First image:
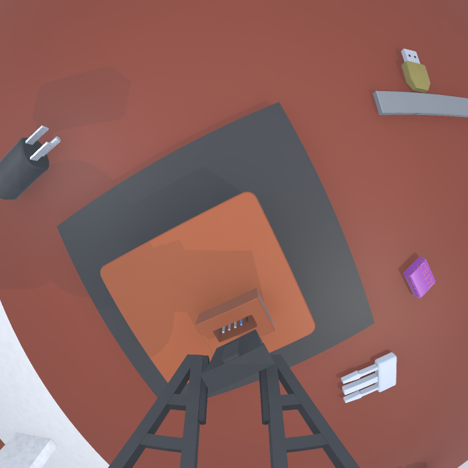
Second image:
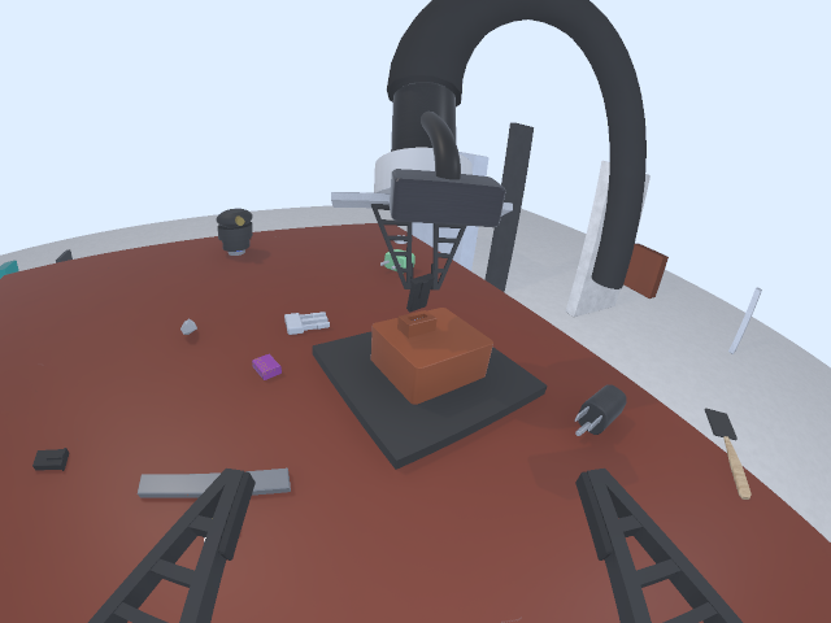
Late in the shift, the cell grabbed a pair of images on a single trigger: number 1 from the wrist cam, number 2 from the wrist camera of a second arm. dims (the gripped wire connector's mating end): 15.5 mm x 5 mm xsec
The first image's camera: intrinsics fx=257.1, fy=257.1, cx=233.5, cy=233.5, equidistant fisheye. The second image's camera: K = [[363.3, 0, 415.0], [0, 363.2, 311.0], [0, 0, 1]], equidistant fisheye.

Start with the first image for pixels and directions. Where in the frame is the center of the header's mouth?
(235, 329)

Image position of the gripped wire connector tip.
(238, 345)

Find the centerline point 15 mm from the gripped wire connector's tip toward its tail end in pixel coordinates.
(238, 355)

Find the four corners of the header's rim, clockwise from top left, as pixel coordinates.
(212, 331), (251, 314), (258, 326), (219, 342)

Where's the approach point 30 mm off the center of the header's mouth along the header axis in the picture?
(233, 379)

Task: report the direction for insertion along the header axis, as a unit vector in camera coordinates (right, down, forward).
[0.02, -0.11, 0.99]

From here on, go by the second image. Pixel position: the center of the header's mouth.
(417, 317)

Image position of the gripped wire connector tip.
(416, 307)

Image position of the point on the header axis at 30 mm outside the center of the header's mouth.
(422, 280)

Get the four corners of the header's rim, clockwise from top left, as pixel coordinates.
(407, 317), (424, 313), (428, 316), (411, 320)

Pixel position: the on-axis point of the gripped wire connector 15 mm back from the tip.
(419, 293)

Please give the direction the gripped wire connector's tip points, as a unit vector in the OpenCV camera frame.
[-0.15, 0.68, 0.72]

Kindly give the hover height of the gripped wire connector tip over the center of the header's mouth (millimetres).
6.6

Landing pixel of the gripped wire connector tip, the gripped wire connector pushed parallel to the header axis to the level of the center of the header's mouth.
(415, 315)

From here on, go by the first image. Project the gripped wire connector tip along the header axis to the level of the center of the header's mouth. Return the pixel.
(238, 336)

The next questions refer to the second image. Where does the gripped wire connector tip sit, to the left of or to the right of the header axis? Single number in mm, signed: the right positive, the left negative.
-1.9

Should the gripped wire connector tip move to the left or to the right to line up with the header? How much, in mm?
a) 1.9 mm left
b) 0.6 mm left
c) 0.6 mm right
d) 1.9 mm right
d

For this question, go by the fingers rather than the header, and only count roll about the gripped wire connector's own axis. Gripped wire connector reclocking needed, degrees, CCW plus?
-27°

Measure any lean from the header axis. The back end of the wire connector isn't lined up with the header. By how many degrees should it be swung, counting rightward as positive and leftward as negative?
-5°

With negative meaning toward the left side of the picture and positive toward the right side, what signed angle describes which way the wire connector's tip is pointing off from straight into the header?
-5°

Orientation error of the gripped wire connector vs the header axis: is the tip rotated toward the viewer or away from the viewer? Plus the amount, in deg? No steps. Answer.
18 deg away

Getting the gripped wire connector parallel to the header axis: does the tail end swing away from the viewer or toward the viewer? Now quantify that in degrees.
18 deg away

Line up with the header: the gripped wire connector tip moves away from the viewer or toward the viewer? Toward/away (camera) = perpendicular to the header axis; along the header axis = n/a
Toward

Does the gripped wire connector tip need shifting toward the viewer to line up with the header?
Yes
